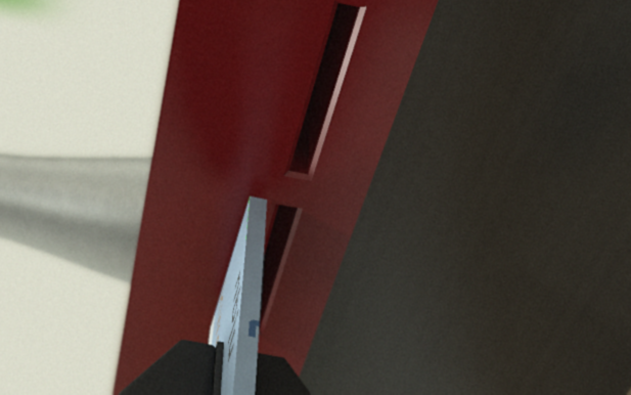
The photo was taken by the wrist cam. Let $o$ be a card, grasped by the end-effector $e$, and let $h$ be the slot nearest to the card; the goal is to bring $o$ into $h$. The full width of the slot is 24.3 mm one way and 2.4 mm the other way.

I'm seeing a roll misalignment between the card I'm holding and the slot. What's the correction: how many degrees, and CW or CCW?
2° CCW
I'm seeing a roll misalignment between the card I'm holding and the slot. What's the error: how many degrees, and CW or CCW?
2° CW
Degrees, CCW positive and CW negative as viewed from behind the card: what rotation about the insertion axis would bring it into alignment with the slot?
2°
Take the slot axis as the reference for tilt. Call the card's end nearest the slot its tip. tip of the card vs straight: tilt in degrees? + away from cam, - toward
+3°
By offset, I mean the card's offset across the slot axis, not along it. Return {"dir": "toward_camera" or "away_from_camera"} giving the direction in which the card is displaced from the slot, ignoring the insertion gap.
{"dir": "toward_camera"}
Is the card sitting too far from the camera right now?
No
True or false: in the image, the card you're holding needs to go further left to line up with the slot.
False
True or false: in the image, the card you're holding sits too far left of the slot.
True
